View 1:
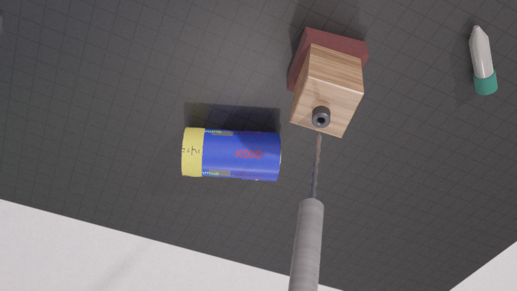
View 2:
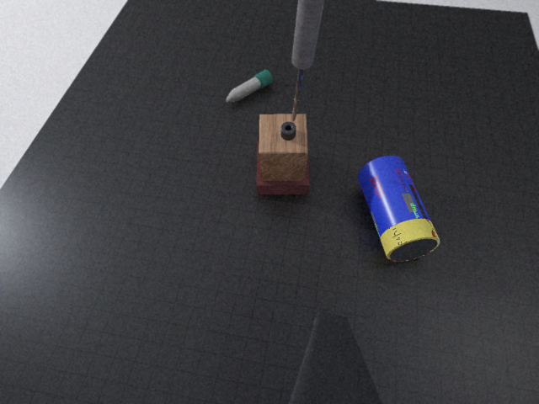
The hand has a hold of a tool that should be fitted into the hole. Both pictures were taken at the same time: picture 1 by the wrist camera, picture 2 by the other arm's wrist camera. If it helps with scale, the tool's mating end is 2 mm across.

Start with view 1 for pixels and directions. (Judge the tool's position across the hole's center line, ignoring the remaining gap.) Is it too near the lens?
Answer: No
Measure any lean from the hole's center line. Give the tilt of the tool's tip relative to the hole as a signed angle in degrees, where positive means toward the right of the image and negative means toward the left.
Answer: +2°
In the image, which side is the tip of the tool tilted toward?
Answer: Right
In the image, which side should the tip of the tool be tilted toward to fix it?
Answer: Left
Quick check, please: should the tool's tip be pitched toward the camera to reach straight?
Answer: No
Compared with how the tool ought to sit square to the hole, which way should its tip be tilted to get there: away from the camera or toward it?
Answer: Away from the camera
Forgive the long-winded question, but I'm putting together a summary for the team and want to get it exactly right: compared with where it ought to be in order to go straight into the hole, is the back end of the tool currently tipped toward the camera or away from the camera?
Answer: Away
